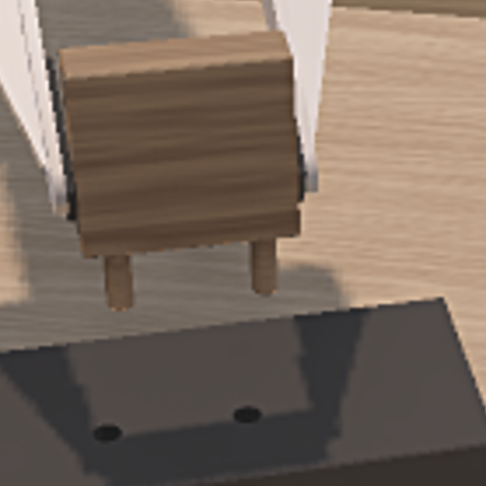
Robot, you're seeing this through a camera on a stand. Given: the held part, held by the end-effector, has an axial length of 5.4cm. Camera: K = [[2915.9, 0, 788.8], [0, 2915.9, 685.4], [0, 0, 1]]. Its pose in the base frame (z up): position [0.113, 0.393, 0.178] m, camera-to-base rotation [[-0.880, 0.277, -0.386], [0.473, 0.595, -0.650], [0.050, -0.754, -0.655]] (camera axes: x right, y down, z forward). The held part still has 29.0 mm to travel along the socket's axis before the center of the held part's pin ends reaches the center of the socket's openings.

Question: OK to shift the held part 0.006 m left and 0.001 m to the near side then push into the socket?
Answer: Yes. It's already straight, so go ahead.
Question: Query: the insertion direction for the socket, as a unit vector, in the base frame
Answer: [0.00, 0.00, -1.00]
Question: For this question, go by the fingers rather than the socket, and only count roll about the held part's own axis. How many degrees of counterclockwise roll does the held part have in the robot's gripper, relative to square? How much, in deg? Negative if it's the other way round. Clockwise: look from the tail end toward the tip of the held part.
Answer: 0
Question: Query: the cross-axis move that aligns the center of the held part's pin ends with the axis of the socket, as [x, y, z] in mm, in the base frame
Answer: [5.7, -0.5, 0.0]
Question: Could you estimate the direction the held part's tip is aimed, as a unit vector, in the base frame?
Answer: [0.01, -0.04, -1.00]
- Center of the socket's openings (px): [177, 424]
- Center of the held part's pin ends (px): [193, 297]
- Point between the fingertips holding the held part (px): [188, 198]
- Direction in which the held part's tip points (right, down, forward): [-0.08, 0.74, 0.67]
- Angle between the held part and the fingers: 65°
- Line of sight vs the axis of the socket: 54°
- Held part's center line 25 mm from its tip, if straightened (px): [182, 186]
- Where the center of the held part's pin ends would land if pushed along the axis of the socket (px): [205, 418]
